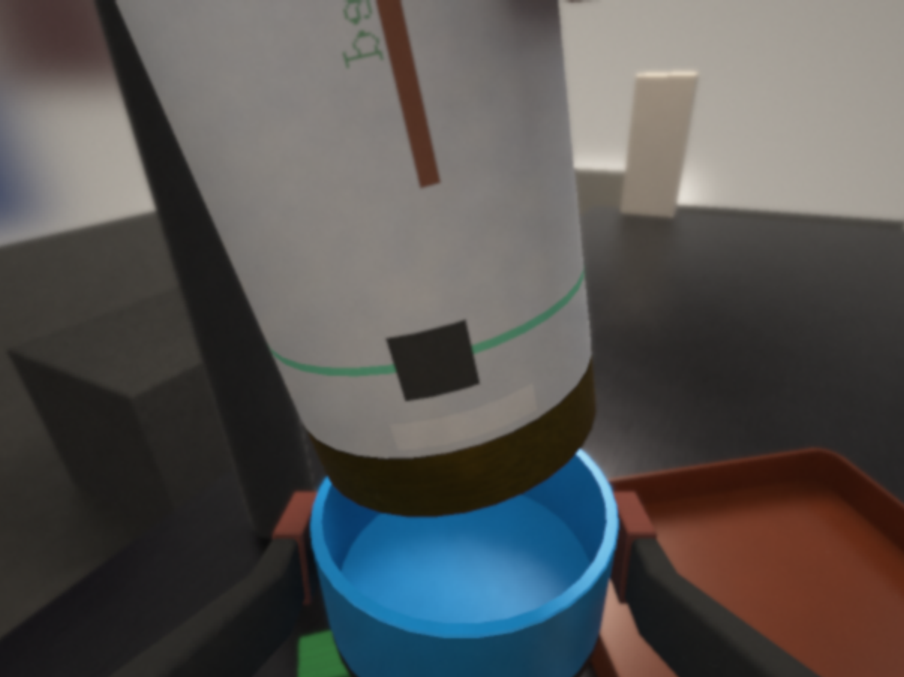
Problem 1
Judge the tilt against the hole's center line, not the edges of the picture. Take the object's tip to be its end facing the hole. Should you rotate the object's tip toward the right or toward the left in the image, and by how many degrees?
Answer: Toward the left, 11°
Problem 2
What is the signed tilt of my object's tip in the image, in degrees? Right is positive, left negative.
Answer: 11°
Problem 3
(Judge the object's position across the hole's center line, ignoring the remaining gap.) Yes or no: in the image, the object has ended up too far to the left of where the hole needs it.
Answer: Yes
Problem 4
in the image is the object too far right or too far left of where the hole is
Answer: too far left
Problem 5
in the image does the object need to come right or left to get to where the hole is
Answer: right
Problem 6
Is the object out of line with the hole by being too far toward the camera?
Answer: No
